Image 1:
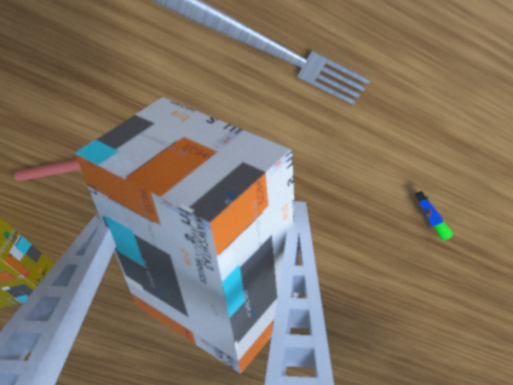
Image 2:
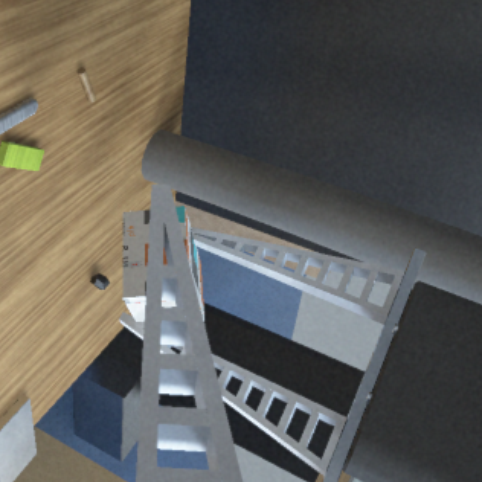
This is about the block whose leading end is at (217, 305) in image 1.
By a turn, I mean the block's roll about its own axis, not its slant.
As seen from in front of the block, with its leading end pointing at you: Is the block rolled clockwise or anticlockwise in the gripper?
anticlockwise
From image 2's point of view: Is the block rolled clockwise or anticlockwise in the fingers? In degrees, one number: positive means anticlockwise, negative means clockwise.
30
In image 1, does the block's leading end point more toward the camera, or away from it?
away
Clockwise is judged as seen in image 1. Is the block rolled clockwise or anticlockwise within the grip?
clockwise
